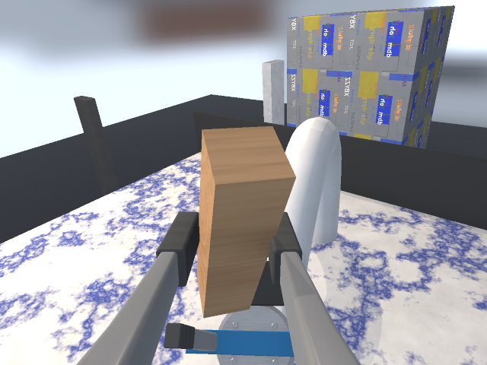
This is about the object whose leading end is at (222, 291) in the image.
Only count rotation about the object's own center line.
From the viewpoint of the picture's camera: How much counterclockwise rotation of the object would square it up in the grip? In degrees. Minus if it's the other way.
-13.4
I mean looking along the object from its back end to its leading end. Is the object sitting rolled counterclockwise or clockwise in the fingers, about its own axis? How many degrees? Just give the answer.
counterclockwise, 13.4°
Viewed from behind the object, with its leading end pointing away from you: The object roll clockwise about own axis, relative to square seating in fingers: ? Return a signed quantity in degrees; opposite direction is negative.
-13.4
